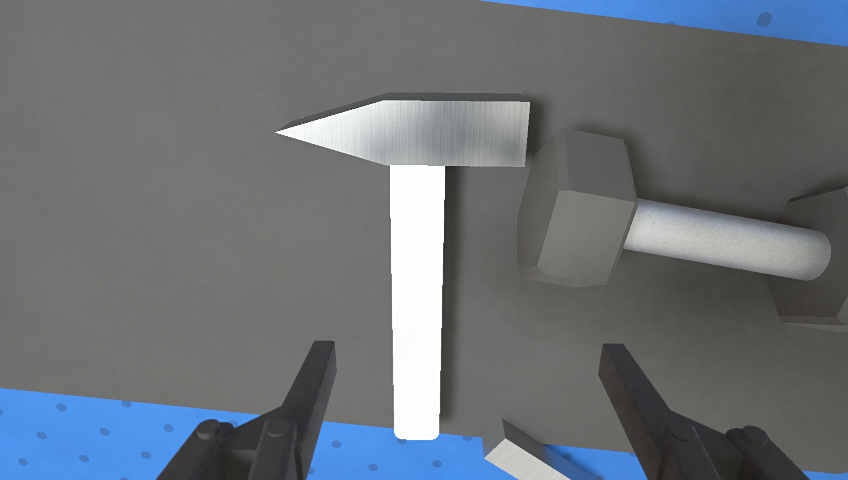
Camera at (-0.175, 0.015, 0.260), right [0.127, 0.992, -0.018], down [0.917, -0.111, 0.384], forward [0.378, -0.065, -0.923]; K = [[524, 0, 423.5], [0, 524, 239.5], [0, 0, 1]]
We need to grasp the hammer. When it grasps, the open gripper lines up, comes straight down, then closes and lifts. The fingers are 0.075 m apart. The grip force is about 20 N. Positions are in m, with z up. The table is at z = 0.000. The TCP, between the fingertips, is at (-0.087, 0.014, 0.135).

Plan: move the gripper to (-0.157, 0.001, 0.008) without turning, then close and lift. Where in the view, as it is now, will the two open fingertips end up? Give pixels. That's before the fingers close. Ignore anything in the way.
(327, 70) and (490, 70)

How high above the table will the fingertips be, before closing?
0.008 m

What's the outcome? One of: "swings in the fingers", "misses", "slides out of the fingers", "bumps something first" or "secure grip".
misses

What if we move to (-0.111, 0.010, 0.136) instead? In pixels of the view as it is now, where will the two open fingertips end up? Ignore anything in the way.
(304, 286) and (587, 288)

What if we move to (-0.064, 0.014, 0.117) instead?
(358, 381) and (584, 384)

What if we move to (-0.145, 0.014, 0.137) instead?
(287, 160) and (603, 161)
